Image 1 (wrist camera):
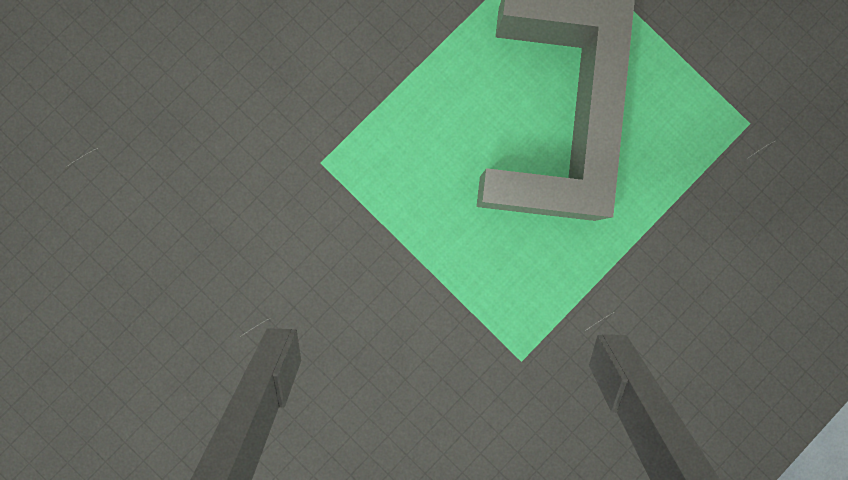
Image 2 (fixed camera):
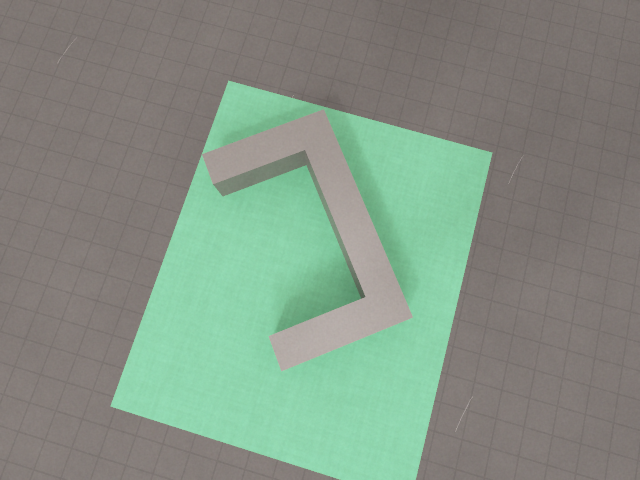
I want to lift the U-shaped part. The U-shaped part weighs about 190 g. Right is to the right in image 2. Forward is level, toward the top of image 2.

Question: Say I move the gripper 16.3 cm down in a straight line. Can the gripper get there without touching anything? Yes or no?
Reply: Yes
